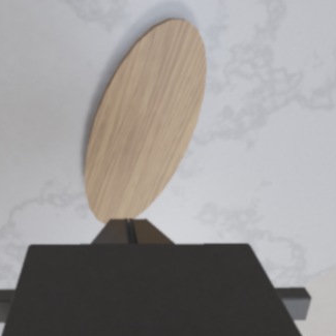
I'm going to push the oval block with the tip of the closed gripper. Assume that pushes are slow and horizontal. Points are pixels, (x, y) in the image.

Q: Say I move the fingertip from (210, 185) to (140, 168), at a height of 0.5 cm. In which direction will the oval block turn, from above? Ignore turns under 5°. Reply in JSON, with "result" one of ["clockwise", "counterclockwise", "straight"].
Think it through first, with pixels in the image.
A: In the image, it goes mostly left.
The center of mass is at (141, 131).
The push's line passes below the center of mass.
Pushing left, below the center of mass, turns it clockwise.
Answer: {"result": "clockwise"}
